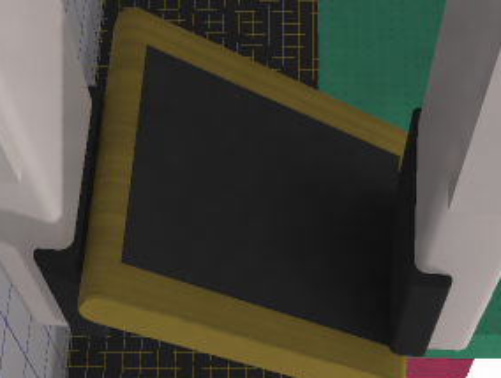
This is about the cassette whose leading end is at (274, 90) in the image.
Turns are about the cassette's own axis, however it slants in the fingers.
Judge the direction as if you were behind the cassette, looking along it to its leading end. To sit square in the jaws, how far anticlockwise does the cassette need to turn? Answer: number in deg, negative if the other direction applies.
27
